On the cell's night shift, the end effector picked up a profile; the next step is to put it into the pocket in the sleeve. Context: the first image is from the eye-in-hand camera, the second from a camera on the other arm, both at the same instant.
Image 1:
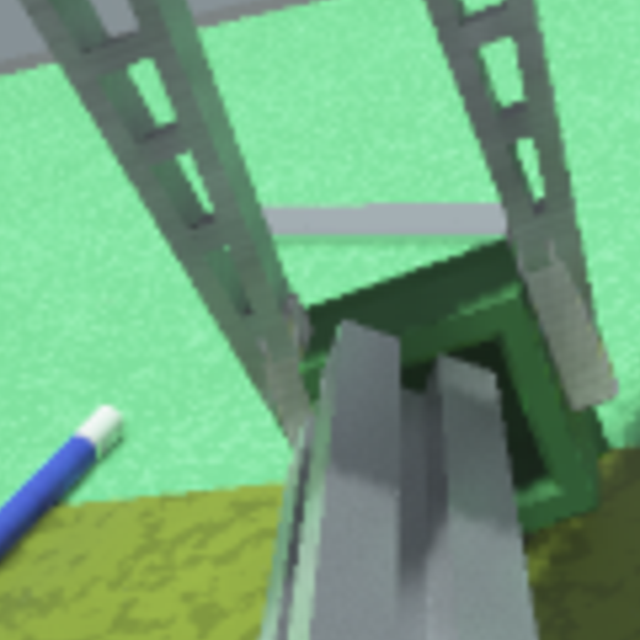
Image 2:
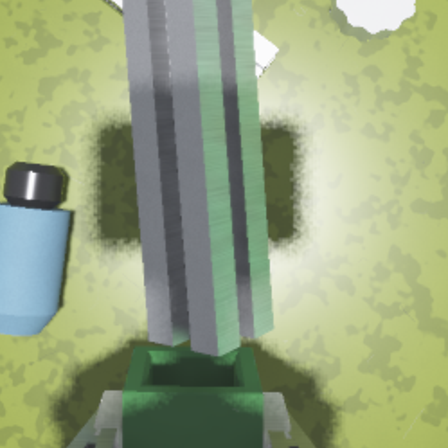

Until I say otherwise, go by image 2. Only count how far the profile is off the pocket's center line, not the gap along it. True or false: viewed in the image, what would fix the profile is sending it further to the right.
False
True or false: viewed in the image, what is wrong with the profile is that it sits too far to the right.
True
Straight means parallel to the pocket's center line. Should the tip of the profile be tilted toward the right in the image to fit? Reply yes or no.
no
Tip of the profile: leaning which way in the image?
Right
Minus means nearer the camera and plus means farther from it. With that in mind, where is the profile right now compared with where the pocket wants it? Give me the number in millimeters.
-8 mm
